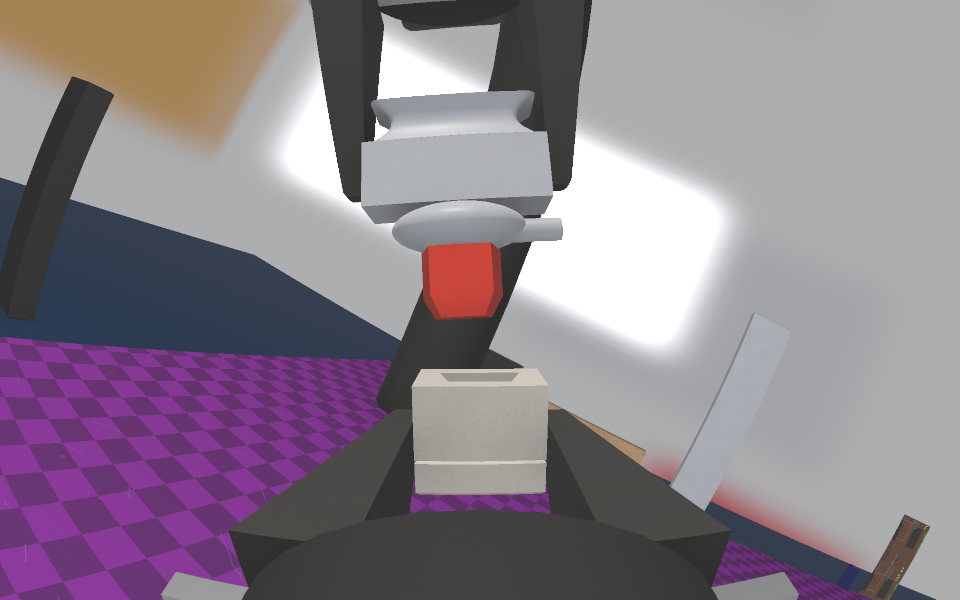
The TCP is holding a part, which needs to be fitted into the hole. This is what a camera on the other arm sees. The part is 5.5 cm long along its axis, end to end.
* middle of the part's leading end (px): [463, 317]
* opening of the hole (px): [479, 376]
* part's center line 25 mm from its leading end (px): [458, 215]
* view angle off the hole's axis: 78.4 degrees
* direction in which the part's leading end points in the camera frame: [0.06, 0.99, -0.10]
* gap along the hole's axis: 14.4 mm
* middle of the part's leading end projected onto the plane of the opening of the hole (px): [464, 377]
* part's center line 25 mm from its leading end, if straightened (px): [463, 212]

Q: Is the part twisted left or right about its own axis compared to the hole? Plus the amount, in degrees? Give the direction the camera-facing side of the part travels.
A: 0.0 degrees

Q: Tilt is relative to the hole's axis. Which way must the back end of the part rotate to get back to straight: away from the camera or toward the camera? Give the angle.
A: Toward the camera, 8.8°

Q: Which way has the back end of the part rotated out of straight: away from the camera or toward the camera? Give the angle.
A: Away from the camera, 8.8°

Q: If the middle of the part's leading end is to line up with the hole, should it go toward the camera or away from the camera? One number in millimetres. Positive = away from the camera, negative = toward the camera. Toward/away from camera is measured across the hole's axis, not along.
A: 0.5

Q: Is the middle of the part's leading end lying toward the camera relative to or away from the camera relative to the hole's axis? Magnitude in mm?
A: toward, 0.5 mm

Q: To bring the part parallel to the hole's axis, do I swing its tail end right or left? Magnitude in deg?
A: right, 3.0 degrees
